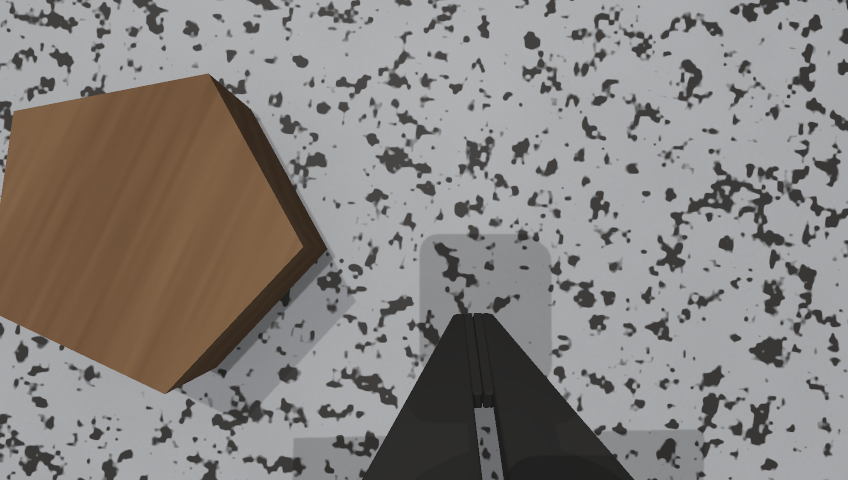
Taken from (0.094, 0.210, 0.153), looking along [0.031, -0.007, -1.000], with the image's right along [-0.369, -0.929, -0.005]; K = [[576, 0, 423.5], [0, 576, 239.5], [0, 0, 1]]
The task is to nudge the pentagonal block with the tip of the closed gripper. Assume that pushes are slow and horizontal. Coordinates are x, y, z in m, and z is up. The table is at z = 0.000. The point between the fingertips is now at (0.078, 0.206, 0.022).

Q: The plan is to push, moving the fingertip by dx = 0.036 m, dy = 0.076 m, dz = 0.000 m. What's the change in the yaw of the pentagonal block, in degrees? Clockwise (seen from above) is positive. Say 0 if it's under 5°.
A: 37
